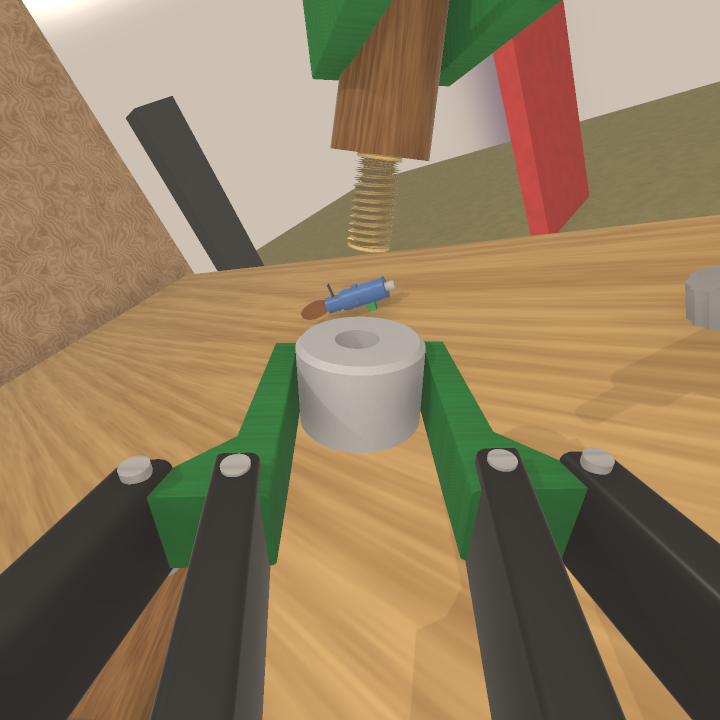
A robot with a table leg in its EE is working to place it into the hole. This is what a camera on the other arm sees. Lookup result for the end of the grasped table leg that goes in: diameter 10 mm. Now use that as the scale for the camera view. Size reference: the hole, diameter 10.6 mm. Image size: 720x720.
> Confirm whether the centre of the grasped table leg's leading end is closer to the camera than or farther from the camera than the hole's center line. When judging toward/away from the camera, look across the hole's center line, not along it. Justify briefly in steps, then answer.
Tip at (368, 247), hole at (357, 339)
Gap along the axis ≈ 20.0 mm
Pushed straight in, it lands at (367, 328)
Its miss has a component of 10.4 px farther from the camera
Scale that way ≈ 1.67 px/mm
Offset = 10.4 / 1.67 = 6.2 mm
=> Farther
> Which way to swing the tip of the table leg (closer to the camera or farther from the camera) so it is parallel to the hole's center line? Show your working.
If it were straight, the table leg would be seen about 77° from end-on
It's seen about 79° from end-on
Its tail end leans 79 - 77 = 2° farther from the camera, so its tip points closer to the camera
=> Farther
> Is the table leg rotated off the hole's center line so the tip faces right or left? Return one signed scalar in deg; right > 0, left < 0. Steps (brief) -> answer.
Tip at (368, 247)
30 mm back along its center line: (387, 94)
If it were straight, that would be at (370, 93)
The difference has a component of 17.2 px right
At about 5.09 px/mm, that's 17.2 / 5.09 = 3.4 mm
Its tail end leans asin(3.4 / 30) = 7° that way, so its tip points left
=> -7
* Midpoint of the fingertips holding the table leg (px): (381, 37)
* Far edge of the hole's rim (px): (357, 330)
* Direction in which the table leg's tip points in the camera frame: [-0.12, 0.89, 0.43]
